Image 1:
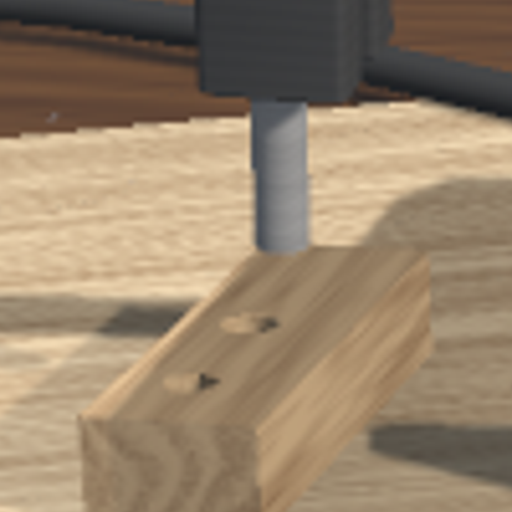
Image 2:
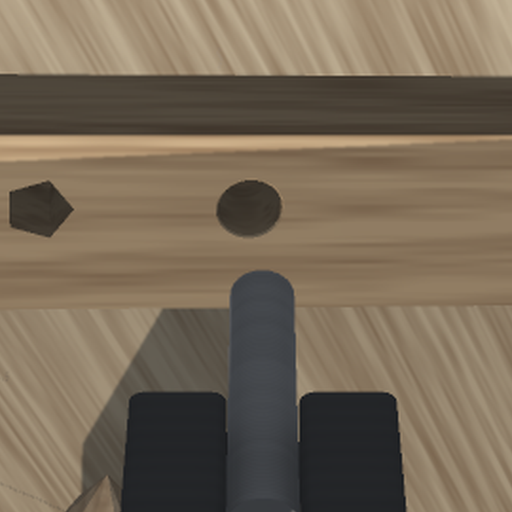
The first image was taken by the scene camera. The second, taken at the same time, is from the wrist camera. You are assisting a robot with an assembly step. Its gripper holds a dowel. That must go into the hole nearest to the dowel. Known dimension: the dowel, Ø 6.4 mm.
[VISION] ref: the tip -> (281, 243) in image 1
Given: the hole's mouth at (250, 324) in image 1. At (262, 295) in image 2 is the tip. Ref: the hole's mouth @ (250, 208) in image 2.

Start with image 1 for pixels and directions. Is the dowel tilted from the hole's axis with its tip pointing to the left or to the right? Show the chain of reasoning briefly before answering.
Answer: Tip at (281, 243)
10 mm back along its center line: (280, 162)
If it were straight, that would be at (277, 159)
The difference has a component of 2.4 px to the right
At about 8.82 px/mm, that's 2.4 / 8.82 = 0.3 mm
Its back end leans asin(0.3 / 10) = 2° that way, so its tip points to the left
So: left
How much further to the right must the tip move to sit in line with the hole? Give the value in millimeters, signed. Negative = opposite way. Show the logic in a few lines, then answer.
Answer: Tip at (281, 243), hole at (250, 324)
Gap along the axis ≈ 9.7 mm
Pushed straight in, it lands at (285, 324)
Its miss has a component of 35.5 px to the right
Scale that way ≈ 8.71 px/mm
Offset = 35.5 / 8.71 = 4.1 mm
So: -4.1
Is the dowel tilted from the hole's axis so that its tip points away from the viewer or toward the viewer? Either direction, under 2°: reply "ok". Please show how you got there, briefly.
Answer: Tip at (281, 243)
10 mm back along its center line: (280, 162)
If it were straight, that would be at (277, 159)
The difference has a component of 2.5 px toward the viewer
At about 2.45 px/mm, that's 2.5 / 2.45 = 1.0 mm
Its back end leans asin(1.0 / 10) = 6° that way, so its tip points away from the viewer
So: away
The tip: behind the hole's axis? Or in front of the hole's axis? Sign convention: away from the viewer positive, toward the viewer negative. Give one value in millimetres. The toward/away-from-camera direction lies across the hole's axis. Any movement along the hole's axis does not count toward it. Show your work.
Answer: Image 1: tip at (281, 243), hole at (250, 324)
Image 2: tip at (262, 295), hole at (250, 208)
Let g be the gap along the axis, d the offset away from image 1's camera, and s the offset to the right in image 1
s ≈ 4.1 mm
In image 1 it looks 9.0 mm out along the axis: 0.95 g + 0.31 d = 9.0
In image 2 it looks -0.3 mm across the axis (right is positive): 0.99 d + 0.14 s = -0.3
Solving: g = 9.8 mm, d = -0.9 mm
So: -0.9
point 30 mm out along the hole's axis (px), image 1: (237, 71)
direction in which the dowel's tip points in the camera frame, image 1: [0.01, 0.89, 0.45]
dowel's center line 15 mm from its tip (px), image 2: (262, 394)
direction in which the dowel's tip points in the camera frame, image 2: [0.00, -0.60, 0.80]
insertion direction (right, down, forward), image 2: [-0.09, -0.55, 0.83]
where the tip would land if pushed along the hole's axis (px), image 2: (253, 243)
